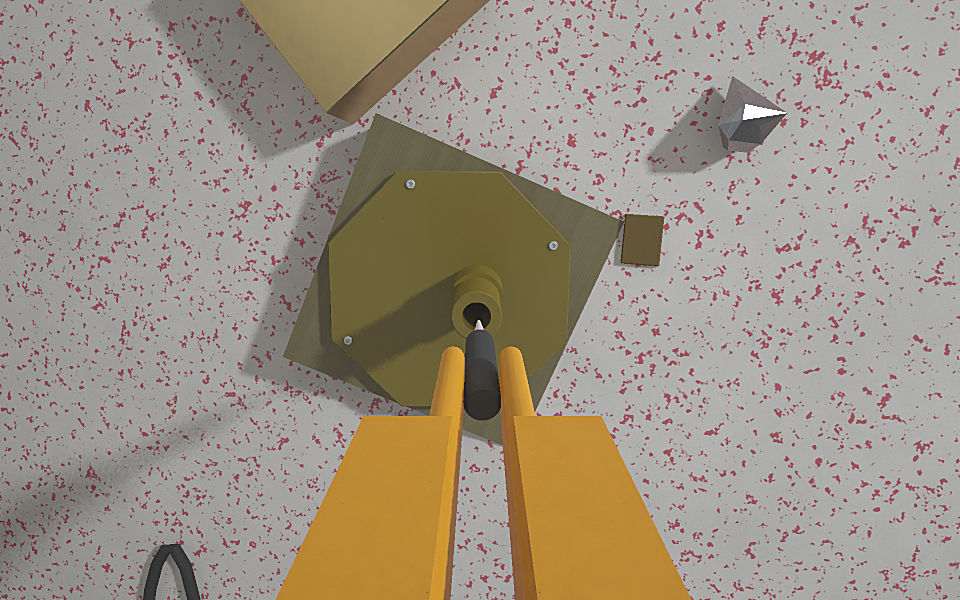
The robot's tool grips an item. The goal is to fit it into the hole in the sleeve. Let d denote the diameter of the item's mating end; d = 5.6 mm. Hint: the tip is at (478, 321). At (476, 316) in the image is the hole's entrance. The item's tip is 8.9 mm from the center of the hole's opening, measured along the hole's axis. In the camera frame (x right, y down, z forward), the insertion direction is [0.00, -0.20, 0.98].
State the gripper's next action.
It's lined up and straight, so push it straight in.
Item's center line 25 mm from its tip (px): (479, 336)
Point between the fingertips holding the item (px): (481, 378)
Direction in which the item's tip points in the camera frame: [-0.01, -0.18, 0.98]
